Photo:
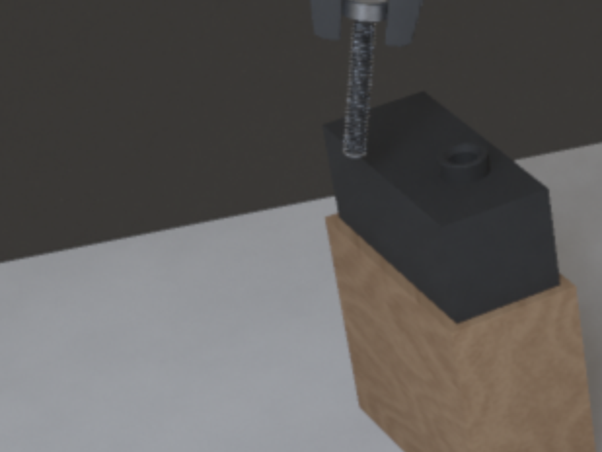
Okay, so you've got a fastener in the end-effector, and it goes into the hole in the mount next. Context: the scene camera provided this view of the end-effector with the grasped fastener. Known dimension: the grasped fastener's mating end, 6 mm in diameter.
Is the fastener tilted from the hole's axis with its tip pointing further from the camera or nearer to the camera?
Nearer
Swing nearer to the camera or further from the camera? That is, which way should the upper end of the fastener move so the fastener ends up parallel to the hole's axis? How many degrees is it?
Nearer, 12°
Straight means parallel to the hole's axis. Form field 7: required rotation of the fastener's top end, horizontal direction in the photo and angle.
Left, 13°
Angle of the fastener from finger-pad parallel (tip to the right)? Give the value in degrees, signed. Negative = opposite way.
0
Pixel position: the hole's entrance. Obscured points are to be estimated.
(462, 154)
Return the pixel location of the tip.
(354, 154)
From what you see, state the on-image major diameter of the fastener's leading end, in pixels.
23 px
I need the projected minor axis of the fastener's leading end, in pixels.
6 px
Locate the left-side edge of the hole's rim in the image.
(448, 156)
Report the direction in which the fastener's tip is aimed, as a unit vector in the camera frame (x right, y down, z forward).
[-0.12, 0.92, 0.37]
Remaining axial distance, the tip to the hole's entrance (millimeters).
2.8 mm
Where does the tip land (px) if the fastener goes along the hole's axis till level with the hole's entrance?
(356, 164)
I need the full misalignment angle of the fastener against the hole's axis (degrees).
18°
